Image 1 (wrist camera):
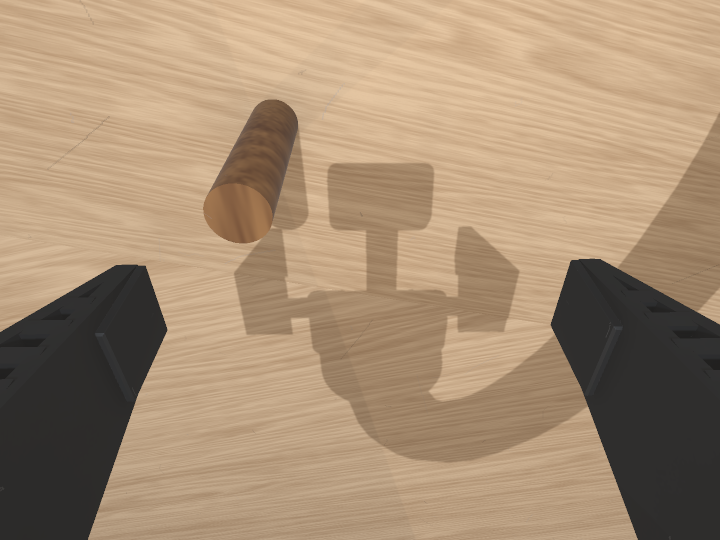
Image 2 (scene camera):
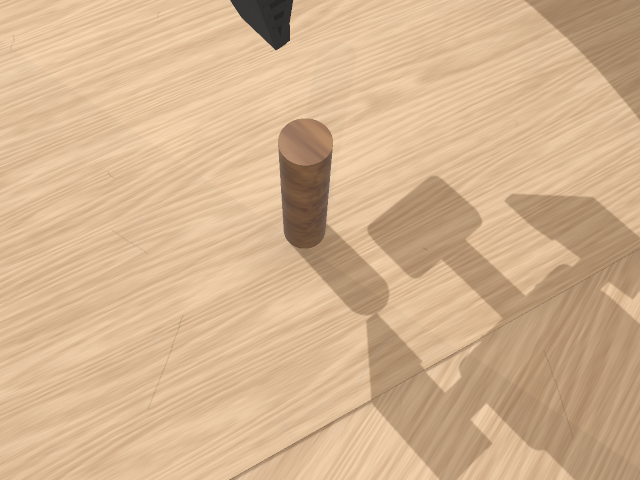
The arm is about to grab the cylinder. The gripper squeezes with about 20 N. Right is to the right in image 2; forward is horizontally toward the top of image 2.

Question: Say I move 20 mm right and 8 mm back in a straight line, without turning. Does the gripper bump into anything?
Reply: No.
